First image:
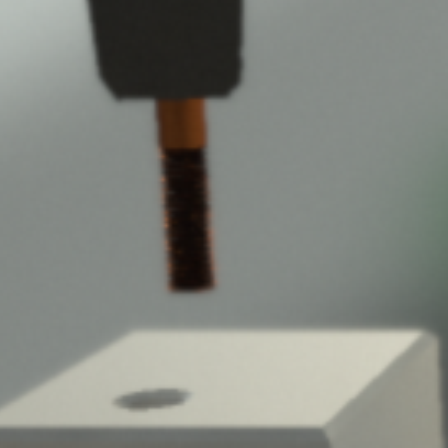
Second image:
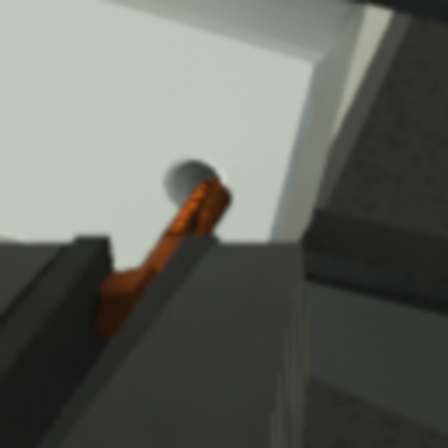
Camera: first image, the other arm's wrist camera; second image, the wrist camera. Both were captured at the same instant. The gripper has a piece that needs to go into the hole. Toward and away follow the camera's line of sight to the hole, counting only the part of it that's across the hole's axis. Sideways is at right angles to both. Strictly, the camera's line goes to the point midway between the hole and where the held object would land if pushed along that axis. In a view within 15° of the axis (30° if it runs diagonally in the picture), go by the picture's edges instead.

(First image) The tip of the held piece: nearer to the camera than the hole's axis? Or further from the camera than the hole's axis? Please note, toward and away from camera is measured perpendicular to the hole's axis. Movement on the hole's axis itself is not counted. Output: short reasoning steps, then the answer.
The first image: leading end at [191, 289], hole at [153, 399]
The second image: leading end at [213, 196], hole at [195, 185]
Let g be the gap along the axis, d the offset away from the first image's camera, and s the offset to the right in the first image
s ≈ 2.7 mm
In the first image it looks 6.6 mm out along the axis: 0.97 g + 0.25 d = 6.6
In the second image it looks 1.5 mm across the axis (right is positive): -0.76 d - 0.64 s = 1.5
Solving: g = 7.9 mm, d = -4.2 mm
So: Nearer
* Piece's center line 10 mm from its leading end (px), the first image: [181, 128]
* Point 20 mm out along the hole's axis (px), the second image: [103, 317]
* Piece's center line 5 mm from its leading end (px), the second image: [191, 228]
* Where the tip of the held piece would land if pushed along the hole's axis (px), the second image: [244, 150]
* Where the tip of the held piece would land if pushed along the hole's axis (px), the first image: [200, 411]
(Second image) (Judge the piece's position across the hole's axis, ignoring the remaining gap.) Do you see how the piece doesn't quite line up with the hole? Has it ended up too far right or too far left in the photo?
It's ended up too far right.
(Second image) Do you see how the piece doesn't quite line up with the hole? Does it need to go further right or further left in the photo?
It needs to go further left.
